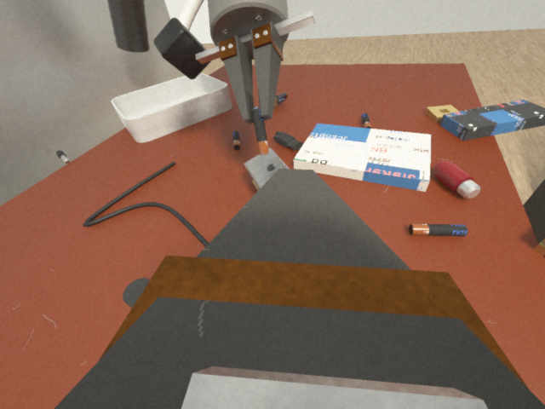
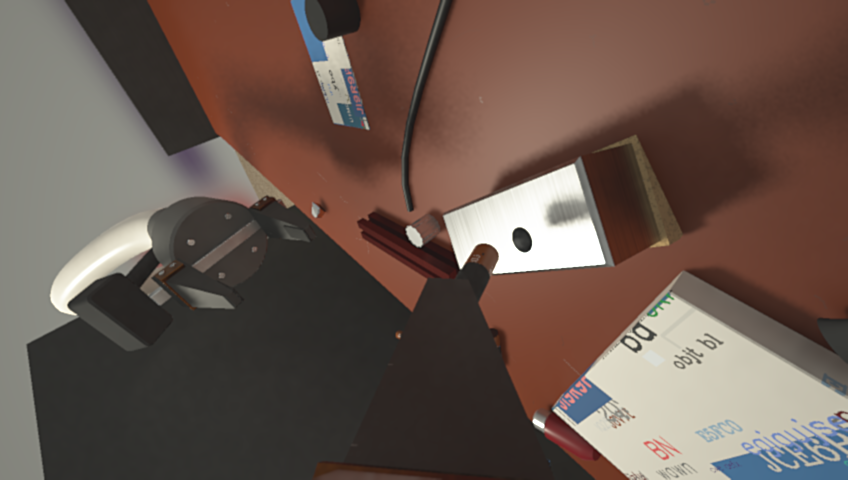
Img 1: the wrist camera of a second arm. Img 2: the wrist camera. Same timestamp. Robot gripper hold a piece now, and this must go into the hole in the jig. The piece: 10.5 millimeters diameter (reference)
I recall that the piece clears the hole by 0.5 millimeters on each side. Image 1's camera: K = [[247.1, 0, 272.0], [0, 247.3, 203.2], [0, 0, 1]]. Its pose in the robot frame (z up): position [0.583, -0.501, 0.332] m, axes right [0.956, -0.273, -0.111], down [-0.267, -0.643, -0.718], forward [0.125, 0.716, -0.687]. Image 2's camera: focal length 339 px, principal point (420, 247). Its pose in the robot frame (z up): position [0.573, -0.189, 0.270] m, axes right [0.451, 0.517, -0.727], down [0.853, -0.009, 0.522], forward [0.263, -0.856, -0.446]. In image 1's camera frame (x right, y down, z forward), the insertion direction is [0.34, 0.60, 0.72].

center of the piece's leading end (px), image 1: (264, 153)
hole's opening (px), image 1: (271, 167)
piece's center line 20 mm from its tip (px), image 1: (261, 133)
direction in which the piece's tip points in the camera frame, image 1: [0.16, 0.93, 0.34]
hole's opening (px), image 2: (521, 240)
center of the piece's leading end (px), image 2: (486, 254)
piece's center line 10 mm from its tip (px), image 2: (478, 269)
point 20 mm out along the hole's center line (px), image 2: (485, 254)
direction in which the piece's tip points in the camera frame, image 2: [0.44, -0.52, 0.74]
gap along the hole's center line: 19 mm
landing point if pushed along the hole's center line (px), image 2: (521, 240)
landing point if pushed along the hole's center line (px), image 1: (271, 167)

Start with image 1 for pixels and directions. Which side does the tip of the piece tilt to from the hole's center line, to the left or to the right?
left

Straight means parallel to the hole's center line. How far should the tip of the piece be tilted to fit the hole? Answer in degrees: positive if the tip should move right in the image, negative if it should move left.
+16°

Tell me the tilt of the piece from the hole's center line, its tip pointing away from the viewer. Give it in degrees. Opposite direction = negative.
-27

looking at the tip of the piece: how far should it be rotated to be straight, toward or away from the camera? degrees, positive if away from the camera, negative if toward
+27°

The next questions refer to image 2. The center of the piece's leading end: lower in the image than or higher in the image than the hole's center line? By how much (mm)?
0 mm

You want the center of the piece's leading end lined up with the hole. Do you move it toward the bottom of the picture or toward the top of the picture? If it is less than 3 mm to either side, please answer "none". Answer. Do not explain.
none
